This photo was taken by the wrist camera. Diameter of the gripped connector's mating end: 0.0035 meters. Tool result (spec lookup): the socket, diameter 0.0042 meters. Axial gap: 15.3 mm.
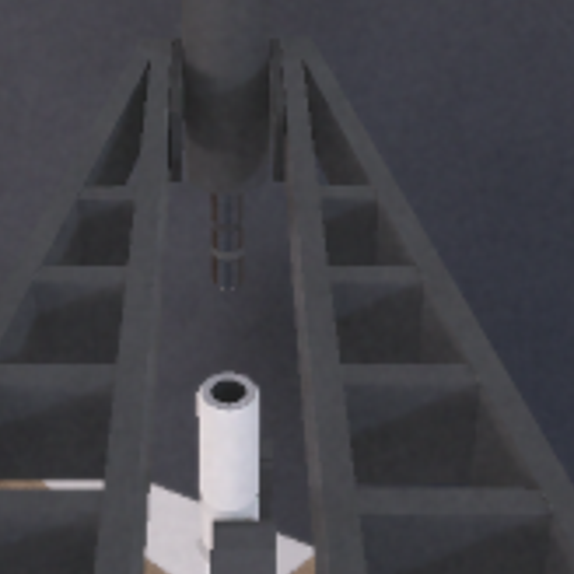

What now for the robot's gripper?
It's lined up and straight, so push it straight in.

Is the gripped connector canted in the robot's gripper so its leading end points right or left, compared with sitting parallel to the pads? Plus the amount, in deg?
0°
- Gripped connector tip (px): (227, 282)
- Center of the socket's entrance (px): (228, 391)
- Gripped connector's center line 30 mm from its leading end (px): (226, 34)
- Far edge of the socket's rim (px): (228, 379)
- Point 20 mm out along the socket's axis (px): (227, 246)
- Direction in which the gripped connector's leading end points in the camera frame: [0.02, 0.89, 0.46]
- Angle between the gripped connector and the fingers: 90°
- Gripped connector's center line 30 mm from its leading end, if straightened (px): (226, 34)
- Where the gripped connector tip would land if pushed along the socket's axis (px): (228, 391)
